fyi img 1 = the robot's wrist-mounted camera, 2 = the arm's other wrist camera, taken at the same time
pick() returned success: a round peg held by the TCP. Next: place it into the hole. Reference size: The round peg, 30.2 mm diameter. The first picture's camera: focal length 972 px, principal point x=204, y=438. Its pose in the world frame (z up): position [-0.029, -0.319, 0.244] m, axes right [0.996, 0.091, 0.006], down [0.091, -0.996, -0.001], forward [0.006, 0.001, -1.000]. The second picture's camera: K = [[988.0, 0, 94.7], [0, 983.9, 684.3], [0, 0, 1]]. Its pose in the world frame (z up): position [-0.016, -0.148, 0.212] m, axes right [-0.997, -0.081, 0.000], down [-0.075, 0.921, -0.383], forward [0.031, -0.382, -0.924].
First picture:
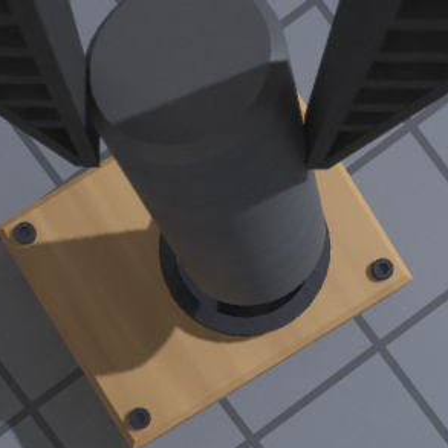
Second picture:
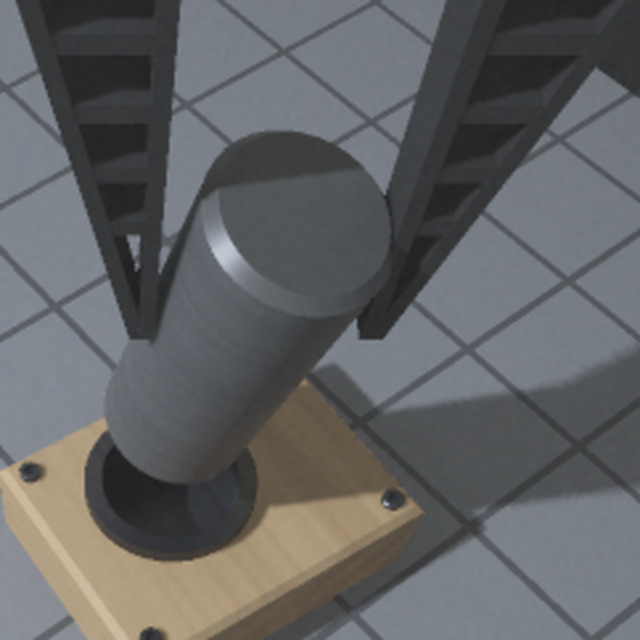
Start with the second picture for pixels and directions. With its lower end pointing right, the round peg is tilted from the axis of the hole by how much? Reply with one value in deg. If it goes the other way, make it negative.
-13.7
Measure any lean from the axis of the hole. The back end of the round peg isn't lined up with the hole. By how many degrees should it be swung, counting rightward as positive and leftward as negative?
-13.7°
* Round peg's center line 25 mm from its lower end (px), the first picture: x=230, y=184
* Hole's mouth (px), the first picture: x=244, y=248
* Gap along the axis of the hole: 18.8 mm
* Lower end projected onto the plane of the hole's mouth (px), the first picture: x=247, y=255
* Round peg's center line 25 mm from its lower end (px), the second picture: x=214, y=355
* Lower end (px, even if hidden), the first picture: x=252, y=238
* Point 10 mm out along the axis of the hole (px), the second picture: x=174, y=450
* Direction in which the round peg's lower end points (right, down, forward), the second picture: [-0.21, 0.19, 0.96]
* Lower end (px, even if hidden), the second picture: x=173, y=418
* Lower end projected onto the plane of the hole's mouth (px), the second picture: x=167, y=471
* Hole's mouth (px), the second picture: x=171, y=477
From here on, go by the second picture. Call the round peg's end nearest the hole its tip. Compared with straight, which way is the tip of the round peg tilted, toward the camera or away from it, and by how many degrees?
Away from the camera, 9.4°
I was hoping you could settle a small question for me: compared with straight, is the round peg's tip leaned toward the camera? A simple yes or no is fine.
No
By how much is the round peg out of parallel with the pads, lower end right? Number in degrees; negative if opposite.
-12.4
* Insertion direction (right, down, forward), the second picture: [0.00, 0.38, 0.92]
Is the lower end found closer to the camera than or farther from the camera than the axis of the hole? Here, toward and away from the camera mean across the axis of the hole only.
Farther
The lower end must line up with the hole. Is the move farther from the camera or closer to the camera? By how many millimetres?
1.4 mm closer
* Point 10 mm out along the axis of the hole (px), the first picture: x=246, y=239
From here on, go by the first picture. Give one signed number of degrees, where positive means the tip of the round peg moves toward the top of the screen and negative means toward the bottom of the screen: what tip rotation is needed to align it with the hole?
11.0
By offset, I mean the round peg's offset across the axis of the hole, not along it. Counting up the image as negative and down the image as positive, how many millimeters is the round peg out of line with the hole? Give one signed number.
+1.6 mm
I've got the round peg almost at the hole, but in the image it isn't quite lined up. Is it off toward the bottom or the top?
bottom
